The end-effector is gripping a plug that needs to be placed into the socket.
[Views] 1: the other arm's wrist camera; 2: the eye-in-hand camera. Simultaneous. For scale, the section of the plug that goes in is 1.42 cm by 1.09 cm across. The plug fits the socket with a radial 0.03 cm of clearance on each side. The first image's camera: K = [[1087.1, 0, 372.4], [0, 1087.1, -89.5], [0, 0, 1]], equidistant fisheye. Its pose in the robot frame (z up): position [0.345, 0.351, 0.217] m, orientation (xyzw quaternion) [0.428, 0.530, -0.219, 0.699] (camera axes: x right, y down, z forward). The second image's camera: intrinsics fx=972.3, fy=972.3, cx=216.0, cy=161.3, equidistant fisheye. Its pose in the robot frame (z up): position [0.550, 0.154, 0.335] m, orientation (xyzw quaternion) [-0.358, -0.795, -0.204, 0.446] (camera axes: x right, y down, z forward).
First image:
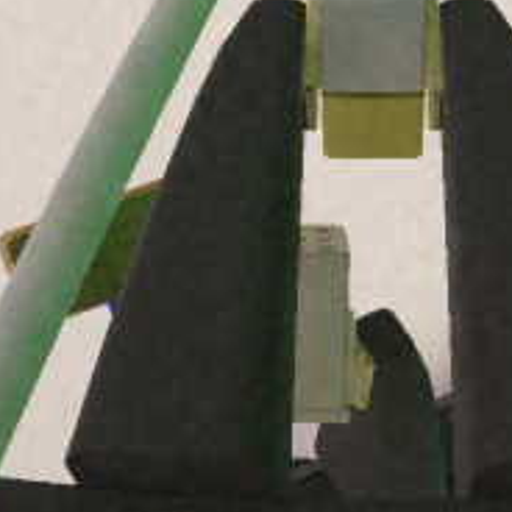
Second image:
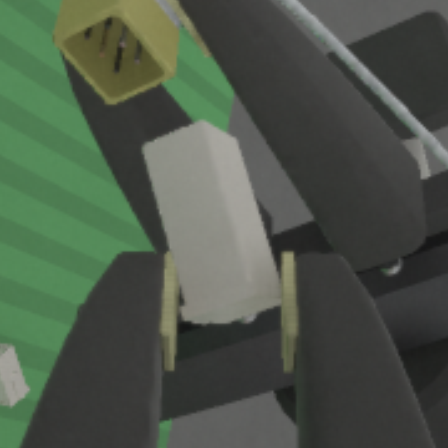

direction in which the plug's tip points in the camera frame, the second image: [-0.27, -0.91, 0.30]
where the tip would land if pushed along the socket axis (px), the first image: [306, 168]

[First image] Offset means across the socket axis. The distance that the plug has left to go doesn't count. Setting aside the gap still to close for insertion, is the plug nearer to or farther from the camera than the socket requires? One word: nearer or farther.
nearer

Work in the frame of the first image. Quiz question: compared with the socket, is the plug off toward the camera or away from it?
Toward it
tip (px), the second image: [189, 141]

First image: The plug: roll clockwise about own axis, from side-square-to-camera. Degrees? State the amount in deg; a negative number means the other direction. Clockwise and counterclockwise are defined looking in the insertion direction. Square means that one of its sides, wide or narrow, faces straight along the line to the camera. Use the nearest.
2
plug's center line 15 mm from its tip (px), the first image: [309, 330]
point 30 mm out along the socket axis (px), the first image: [372, 248]

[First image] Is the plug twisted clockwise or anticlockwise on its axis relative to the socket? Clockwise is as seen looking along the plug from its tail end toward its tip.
clockwise

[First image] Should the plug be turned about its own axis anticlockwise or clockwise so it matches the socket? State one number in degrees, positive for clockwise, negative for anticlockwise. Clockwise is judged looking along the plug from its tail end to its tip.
-5

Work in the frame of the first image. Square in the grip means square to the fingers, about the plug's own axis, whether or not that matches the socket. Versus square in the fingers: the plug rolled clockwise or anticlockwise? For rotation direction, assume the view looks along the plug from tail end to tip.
anticlockwise
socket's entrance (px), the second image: [113, 58]
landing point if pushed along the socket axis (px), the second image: [194, 78]
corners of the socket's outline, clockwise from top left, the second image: [59, 42], [116, 13], [167, 74], [111, 100]
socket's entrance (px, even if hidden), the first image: [372, 117]
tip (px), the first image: [310, 238]
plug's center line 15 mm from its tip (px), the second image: [216, 233]
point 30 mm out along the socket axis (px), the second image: [91, 192]

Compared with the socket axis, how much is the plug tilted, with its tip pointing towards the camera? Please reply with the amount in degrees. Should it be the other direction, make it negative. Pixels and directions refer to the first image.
-32

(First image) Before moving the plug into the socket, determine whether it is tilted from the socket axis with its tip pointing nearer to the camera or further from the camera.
further

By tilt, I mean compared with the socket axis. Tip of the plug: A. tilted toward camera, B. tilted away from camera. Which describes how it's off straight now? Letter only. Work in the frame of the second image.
A

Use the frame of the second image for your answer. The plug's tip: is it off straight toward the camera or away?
Toward, by 25°.
